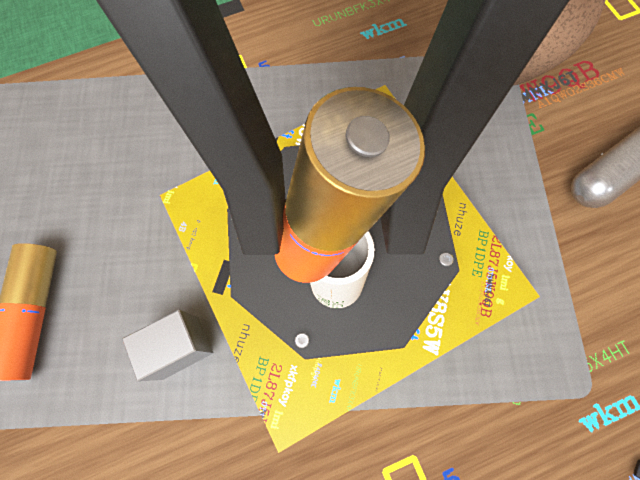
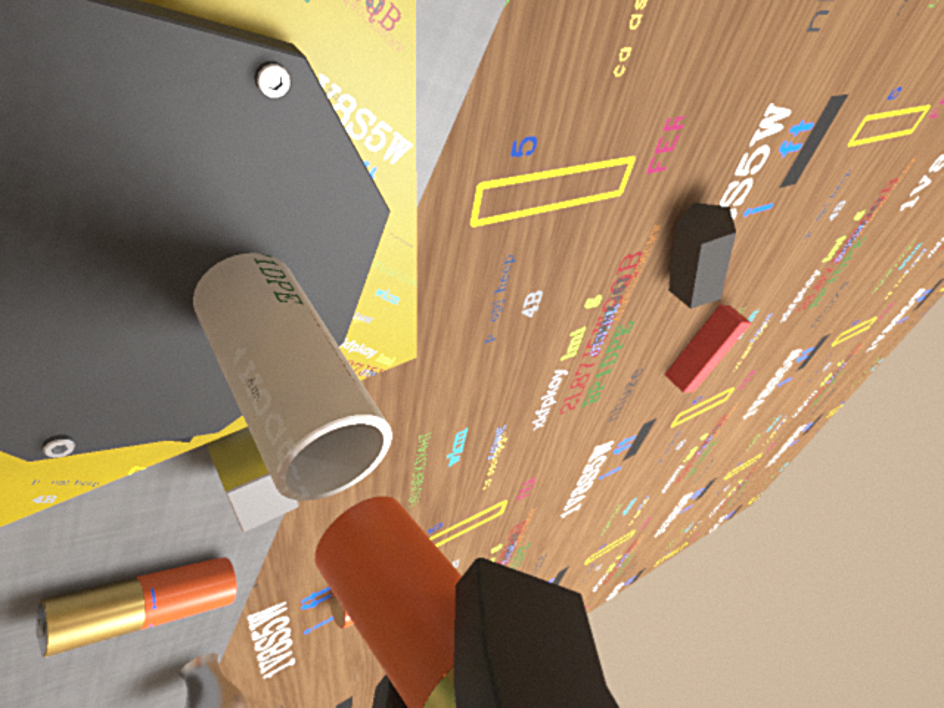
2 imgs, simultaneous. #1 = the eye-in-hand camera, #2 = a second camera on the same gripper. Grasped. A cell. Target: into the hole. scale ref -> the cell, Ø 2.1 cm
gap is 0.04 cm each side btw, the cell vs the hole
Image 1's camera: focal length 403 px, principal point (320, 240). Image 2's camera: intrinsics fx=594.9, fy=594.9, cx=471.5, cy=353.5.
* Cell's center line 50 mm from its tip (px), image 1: (339, 188)
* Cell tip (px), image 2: (359, 535)

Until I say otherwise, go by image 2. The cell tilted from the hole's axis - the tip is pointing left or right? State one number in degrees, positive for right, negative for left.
-7

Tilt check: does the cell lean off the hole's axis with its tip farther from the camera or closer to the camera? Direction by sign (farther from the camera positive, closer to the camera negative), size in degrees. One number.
9

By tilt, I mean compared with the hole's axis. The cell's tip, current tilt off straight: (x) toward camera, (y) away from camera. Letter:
y

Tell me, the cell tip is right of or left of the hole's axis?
Left

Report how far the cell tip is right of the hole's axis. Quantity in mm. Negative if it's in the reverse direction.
-3
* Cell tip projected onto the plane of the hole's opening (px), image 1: (308, 260)
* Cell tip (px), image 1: (306, 251)
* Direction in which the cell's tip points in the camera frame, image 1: [-0.18, 0.30, 0.94]
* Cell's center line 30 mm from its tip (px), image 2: (443, 646)
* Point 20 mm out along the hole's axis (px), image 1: (339, 230)
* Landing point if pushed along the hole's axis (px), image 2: (336, 491)

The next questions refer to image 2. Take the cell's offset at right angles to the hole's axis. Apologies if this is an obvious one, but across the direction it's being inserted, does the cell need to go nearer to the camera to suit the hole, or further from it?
nearer

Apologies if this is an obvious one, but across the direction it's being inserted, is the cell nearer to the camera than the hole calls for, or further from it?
further
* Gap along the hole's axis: 12 mm
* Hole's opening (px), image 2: (336, 460)
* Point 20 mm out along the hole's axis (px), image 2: (379, 539)
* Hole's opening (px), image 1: (338, 248)
